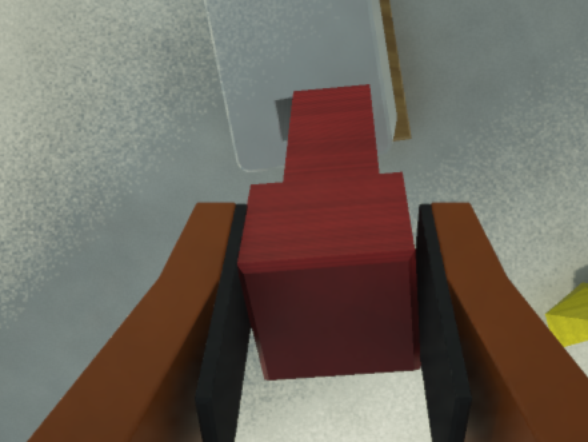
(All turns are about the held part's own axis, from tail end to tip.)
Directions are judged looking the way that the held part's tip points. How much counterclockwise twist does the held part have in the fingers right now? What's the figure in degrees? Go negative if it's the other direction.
6
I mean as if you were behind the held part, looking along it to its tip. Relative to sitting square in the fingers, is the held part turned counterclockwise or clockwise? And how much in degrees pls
6 degrees counterclockwise
